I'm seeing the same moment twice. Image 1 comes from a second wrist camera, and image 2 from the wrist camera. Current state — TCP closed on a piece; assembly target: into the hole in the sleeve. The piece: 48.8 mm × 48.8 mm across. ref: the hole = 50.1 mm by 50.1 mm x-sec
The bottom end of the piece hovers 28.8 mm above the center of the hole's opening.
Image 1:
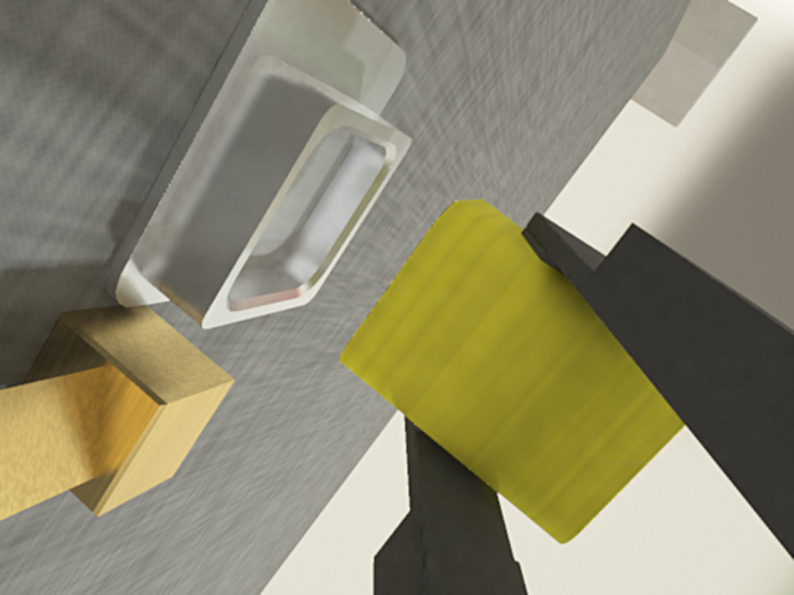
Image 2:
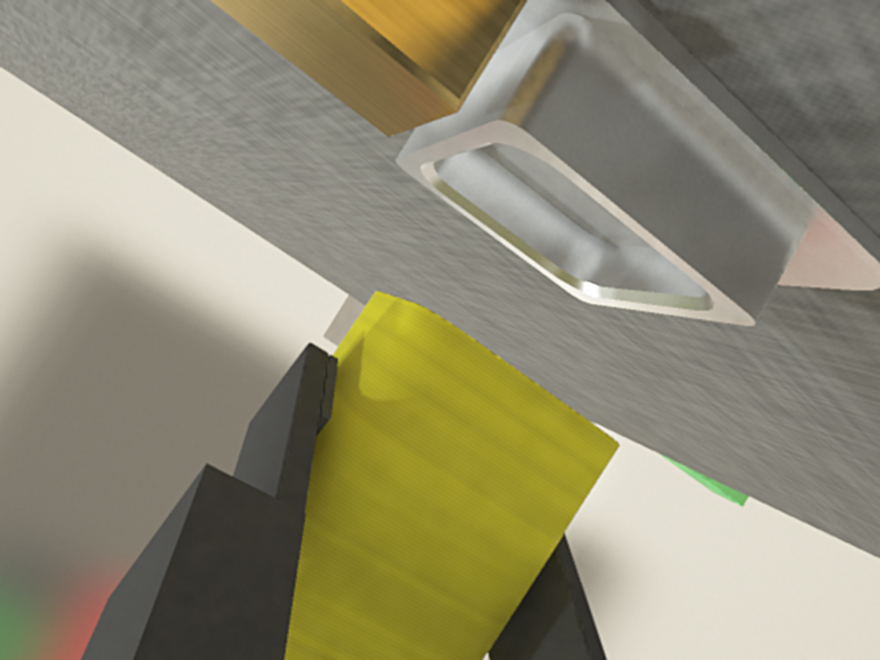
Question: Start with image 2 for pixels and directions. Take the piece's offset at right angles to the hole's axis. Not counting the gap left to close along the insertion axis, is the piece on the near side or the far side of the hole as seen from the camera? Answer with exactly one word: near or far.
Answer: far
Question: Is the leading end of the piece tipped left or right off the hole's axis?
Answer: right
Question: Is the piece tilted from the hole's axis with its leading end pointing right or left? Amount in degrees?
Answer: 2.7° right
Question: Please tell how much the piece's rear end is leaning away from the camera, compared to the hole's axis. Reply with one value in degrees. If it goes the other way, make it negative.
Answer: 1.0
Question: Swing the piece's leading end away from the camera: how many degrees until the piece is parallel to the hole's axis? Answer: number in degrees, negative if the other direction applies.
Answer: 1.0
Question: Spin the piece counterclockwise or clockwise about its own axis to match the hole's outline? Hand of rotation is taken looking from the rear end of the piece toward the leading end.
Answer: clockwise
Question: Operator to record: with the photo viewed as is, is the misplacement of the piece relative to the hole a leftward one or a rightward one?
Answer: Rightward
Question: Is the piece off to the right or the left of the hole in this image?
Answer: The right
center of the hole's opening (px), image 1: x=318, y=223
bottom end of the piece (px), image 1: x=415, y=275
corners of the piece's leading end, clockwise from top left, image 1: x=449, y=200, x=487, y=198, x=392, y=327, x=329, y=368
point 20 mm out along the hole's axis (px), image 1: x=377, y=267
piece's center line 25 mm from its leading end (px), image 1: x=491, y=334
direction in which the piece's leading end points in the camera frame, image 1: [-0.77, -0.62, 0.14]
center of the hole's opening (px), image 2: x=555, y=234
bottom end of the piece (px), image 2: x=488, y=361
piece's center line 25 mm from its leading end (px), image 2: x=421, y=463
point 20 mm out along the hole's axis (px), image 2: x=505, y=318
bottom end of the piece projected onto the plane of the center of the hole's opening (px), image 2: x=558, y=244
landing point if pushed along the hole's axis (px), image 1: x=331, y=212
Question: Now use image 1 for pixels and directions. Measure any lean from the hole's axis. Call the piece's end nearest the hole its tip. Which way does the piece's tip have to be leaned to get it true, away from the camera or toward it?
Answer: Away
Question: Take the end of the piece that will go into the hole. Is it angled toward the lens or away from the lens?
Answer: Toward the lens
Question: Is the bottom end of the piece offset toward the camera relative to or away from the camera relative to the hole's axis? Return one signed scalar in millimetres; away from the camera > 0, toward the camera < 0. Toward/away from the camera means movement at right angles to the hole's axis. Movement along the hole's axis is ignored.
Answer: 3
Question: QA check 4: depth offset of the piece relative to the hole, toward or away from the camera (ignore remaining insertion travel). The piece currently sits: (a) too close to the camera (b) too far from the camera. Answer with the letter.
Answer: b
